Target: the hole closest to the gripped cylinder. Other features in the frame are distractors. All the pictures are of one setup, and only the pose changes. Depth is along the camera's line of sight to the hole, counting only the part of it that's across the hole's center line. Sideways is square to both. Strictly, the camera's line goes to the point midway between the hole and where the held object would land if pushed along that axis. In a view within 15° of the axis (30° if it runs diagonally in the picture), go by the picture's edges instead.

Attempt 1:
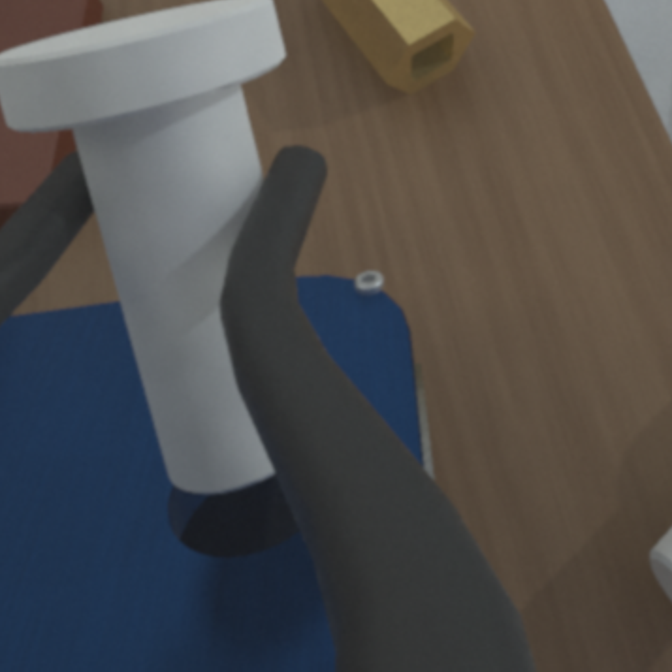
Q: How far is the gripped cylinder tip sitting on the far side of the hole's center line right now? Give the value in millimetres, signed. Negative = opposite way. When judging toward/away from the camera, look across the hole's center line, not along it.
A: -4.6
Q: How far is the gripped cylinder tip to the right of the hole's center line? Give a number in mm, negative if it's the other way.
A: +0.1
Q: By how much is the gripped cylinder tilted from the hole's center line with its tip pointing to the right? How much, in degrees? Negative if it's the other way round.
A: +4.4
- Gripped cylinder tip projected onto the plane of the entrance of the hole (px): x=260, y=514

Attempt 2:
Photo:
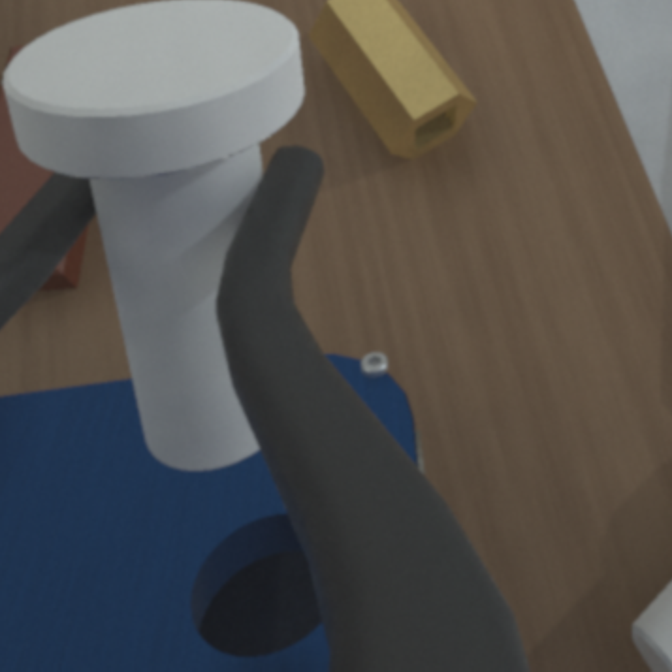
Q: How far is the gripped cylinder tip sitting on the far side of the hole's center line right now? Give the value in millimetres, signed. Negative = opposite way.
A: +2.1
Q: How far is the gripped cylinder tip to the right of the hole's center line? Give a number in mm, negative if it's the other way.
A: -2.6
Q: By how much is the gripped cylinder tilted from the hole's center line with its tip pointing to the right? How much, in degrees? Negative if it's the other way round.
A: +0.4
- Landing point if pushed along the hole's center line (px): x=246, y=573
